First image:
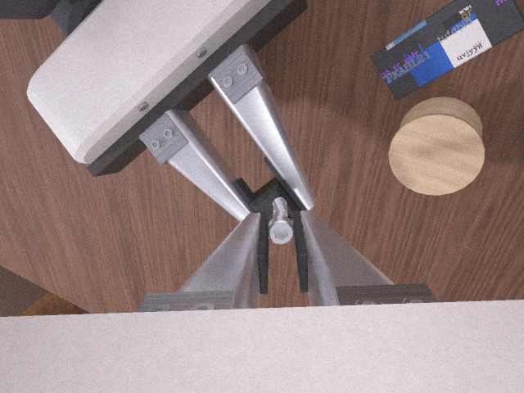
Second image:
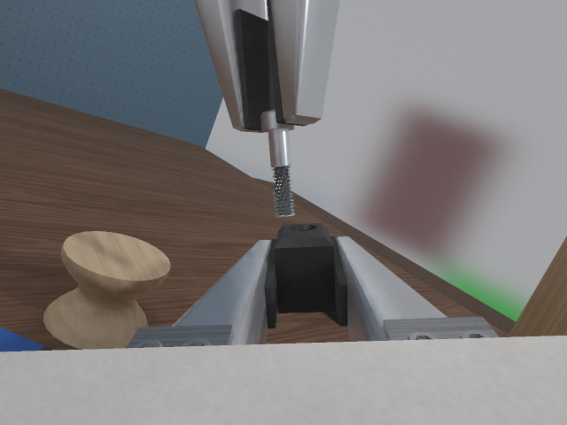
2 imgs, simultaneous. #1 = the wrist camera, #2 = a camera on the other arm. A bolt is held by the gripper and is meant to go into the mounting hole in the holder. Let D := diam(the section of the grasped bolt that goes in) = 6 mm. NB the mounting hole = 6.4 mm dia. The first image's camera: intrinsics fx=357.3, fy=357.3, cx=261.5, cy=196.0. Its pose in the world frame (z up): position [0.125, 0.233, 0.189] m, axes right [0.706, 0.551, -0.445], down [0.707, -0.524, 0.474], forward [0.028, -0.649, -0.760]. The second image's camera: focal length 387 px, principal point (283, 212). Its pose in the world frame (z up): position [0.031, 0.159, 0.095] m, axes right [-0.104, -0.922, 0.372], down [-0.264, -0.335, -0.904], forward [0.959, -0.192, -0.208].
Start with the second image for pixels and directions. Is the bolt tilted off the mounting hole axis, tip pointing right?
yes
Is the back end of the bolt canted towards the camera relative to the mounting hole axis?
no
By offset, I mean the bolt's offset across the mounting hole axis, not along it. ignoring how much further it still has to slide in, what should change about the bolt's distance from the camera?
make it farther
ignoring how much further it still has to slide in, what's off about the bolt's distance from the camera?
it's too close
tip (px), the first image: (279, 203)
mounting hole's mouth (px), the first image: (284, 221)
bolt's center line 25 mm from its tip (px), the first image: (280, 227)
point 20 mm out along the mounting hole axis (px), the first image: (282, 240)
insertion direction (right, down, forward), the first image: [0.10, -0.29, 0.95]
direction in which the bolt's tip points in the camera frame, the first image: [0.03, -0.33, 0.94]
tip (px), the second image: (284, 216)
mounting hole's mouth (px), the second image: (302, 227)
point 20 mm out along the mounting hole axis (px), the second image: (299, 163)
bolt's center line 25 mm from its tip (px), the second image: (278, 128)
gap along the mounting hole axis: 5.6 mm
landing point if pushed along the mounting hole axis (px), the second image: (285, 235)
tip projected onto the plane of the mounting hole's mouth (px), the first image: (280, 199)
